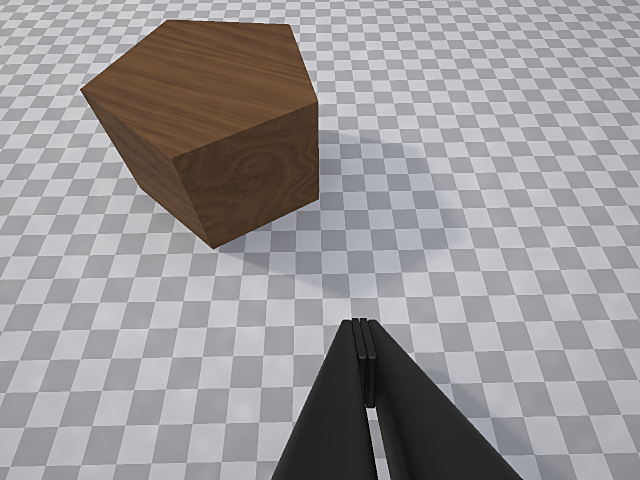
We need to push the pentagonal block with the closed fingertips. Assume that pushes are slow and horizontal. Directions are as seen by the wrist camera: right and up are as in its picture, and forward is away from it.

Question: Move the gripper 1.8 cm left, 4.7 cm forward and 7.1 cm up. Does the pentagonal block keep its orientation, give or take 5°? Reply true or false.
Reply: false
